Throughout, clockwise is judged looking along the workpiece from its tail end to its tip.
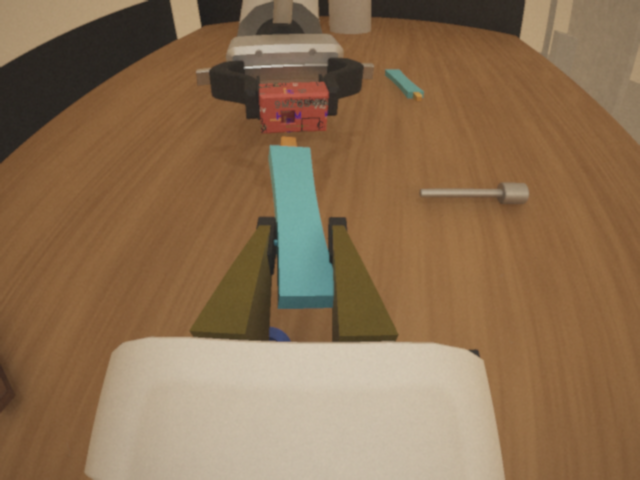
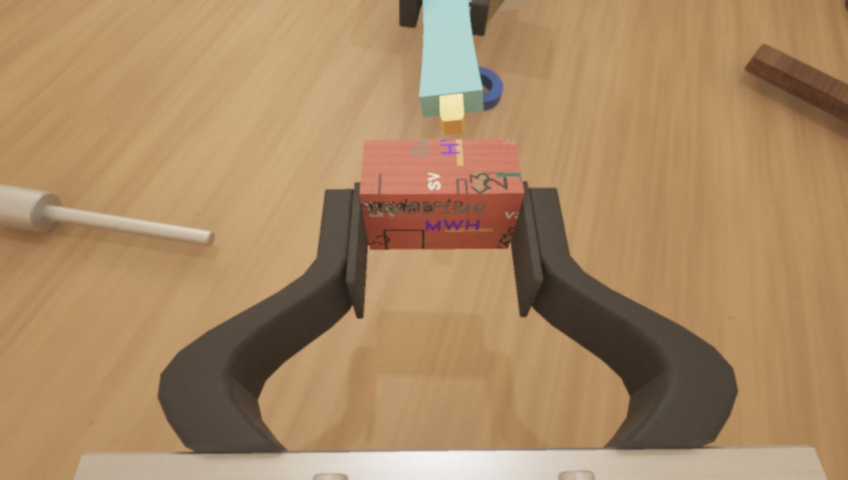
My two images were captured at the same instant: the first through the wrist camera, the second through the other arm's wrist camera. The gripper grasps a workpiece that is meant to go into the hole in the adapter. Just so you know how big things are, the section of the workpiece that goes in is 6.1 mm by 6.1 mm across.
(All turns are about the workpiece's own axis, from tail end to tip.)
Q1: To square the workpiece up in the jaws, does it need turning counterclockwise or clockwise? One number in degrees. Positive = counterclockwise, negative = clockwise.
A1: 10

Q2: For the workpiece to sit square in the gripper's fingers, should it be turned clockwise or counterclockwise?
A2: counterclockwise
